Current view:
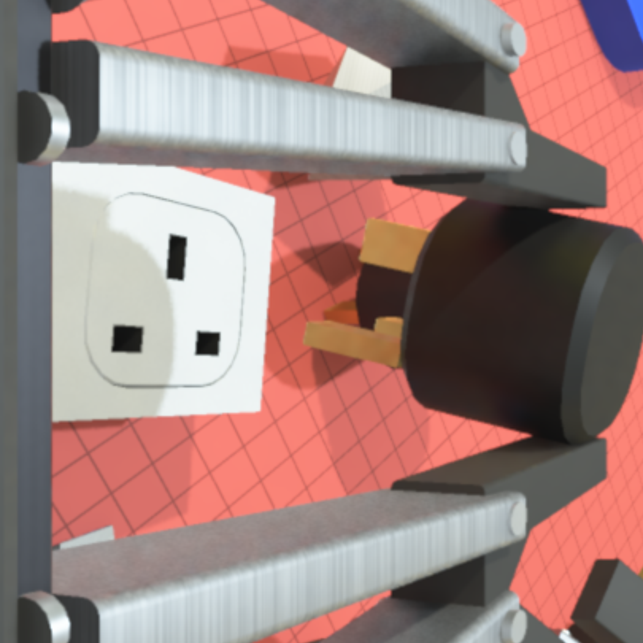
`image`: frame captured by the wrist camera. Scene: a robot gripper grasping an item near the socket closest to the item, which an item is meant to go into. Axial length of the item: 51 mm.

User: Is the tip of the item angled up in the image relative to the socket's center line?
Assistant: yes
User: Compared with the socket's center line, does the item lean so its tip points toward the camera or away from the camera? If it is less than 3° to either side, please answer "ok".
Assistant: ok
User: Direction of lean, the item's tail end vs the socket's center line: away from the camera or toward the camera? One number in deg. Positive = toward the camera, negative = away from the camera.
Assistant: 1
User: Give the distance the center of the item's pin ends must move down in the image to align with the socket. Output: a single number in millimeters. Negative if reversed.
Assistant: 3
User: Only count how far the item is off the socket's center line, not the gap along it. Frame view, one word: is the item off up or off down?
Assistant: up
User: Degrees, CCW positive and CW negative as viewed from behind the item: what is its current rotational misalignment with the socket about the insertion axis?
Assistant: 5°
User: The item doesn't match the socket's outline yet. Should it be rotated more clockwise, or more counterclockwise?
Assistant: It should be rotated more clockwise.
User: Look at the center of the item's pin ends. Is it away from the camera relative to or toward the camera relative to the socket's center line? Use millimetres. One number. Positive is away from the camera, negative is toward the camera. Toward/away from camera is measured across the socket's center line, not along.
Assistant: -9
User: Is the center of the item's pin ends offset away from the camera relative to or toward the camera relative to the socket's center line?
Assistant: toward
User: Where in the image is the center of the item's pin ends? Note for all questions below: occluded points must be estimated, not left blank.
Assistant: (360, 279)
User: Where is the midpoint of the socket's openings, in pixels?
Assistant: (173, 294)
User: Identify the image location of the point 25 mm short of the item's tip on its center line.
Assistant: (484, 307)
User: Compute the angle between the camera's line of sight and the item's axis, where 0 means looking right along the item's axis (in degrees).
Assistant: 59°
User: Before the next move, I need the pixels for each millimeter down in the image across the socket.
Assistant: 5.0
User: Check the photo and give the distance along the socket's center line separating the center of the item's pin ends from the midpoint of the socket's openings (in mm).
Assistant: 46 mm
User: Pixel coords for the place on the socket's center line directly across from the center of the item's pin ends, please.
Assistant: (385, 296)
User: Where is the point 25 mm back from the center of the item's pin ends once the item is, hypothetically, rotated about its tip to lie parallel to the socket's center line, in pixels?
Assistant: (488, 280)
